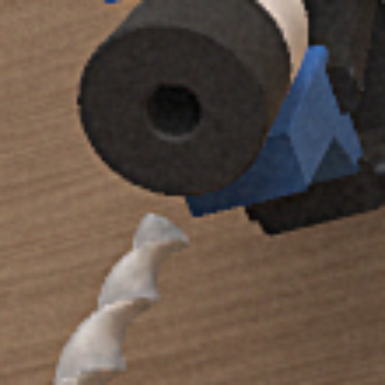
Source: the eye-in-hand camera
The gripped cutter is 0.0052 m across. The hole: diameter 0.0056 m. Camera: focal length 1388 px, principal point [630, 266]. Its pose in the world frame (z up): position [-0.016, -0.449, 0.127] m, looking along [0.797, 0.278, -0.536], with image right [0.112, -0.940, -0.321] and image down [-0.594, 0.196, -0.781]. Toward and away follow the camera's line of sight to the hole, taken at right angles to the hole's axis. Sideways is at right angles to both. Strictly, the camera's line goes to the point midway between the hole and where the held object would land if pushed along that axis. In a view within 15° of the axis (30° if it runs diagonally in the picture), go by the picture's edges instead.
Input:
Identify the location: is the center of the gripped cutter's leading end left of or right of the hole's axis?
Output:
Right

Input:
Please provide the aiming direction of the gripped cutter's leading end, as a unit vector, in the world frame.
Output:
[0.96, 0.25, -0.13]

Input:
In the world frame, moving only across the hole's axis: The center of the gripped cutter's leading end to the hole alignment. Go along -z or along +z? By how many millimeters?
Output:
9 mm +z

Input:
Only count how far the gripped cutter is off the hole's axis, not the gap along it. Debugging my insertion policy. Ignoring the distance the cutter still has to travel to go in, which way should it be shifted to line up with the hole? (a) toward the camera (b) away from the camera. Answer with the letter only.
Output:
a

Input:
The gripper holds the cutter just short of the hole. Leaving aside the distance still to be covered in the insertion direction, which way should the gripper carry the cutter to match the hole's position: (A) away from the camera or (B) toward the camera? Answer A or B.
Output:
B

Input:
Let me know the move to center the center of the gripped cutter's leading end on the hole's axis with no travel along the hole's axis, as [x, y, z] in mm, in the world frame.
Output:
[1.9, -2.6, 8.8]

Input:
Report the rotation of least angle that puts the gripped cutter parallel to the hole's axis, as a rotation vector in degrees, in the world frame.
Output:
[0, 0, 0]
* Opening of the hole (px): [172, 112]
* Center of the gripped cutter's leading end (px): [166, 231]
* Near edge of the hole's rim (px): [185, 90]
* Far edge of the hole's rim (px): [159, 133]
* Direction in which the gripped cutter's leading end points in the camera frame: [-0.08, -0.42, 0.90]
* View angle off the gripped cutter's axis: 27°
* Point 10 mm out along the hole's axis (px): [150, 144]
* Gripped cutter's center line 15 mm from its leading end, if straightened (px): [129, 296]
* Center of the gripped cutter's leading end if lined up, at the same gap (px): [151, 143]
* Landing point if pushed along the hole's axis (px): [186, 195]
